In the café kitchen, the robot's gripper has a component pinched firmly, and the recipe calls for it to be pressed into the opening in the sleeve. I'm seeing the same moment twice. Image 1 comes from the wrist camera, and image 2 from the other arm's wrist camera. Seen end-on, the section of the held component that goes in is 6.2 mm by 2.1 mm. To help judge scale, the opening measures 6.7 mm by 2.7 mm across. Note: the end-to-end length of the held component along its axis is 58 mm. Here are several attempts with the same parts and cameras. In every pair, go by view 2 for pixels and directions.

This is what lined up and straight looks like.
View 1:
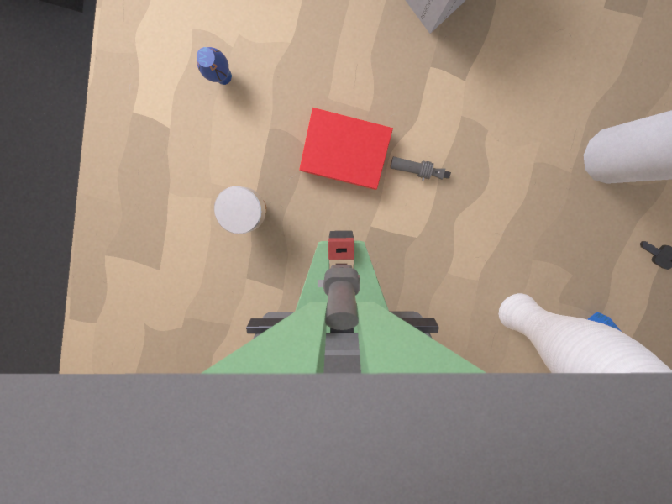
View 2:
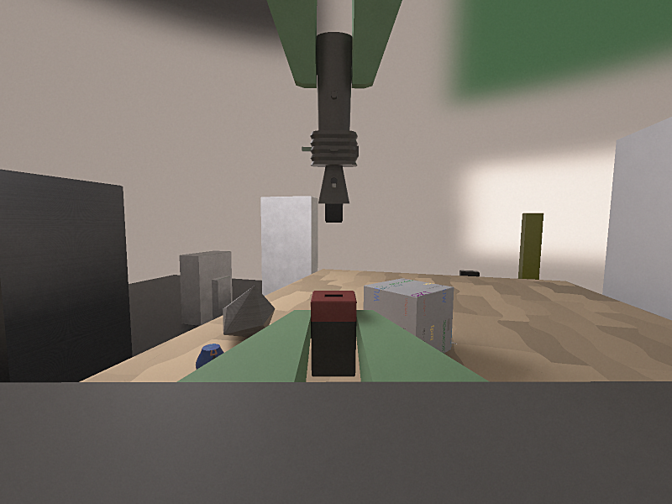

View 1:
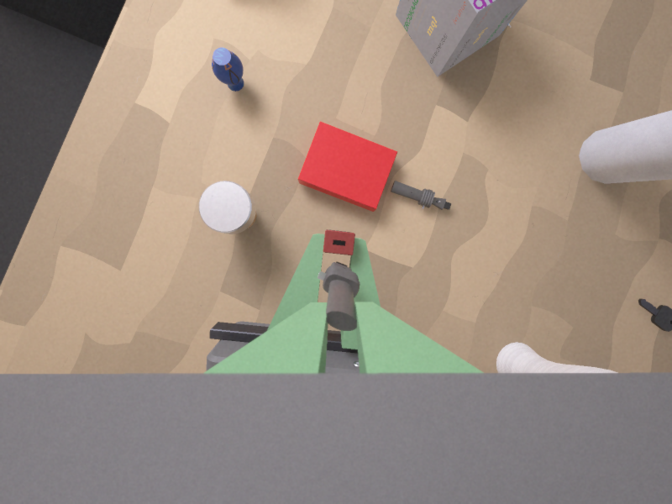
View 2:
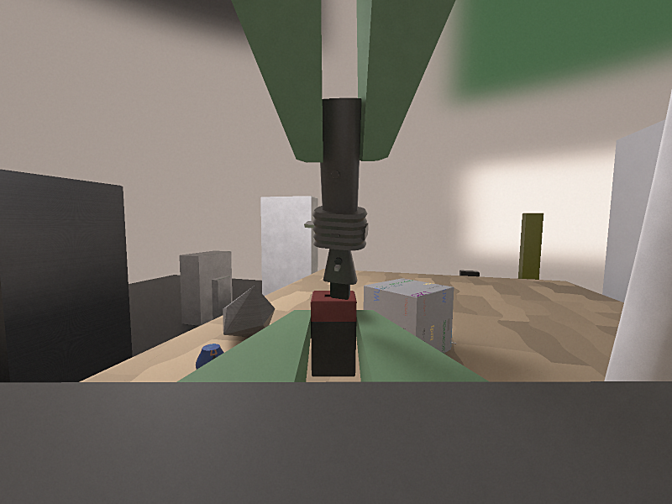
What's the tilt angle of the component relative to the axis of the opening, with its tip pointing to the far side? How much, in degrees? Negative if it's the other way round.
+11.9
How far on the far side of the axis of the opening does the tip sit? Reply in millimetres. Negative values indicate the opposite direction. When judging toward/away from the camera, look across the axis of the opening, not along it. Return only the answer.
-11.2
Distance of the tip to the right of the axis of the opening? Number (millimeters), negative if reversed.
+2.3
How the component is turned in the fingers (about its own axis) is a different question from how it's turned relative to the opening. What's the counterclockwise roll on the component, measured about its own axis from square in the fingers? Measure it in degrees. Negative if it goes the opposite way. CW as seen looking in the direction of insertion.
-22.8

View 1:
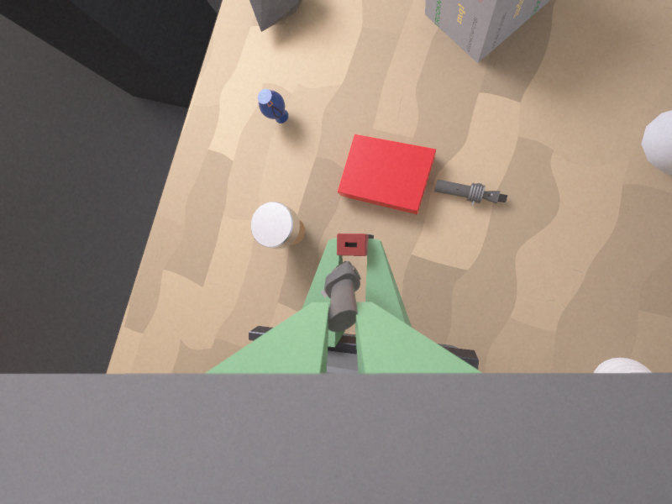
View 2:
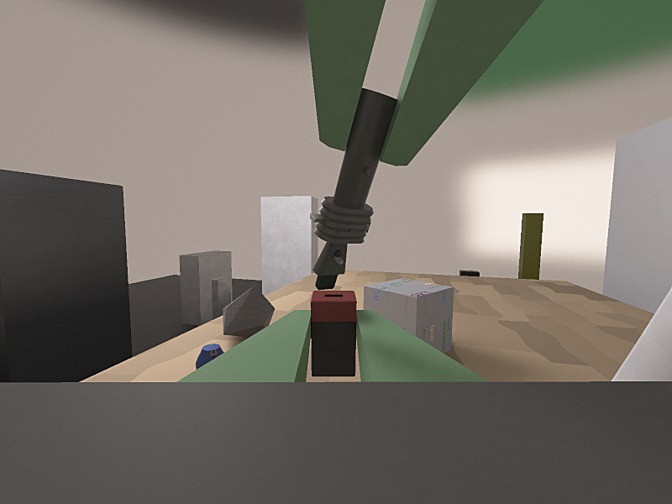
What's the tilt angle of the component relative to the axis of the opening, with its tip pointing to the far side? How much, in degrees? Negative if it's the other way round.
+14.8
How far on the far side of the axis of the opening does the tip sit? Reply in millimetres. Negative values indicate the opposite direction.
-10.5
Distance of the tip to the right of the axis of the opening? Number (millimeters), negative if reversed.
-3.3
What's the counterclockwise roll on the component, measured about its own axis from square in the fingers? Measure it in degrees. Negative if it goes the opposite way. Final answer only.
+31.8
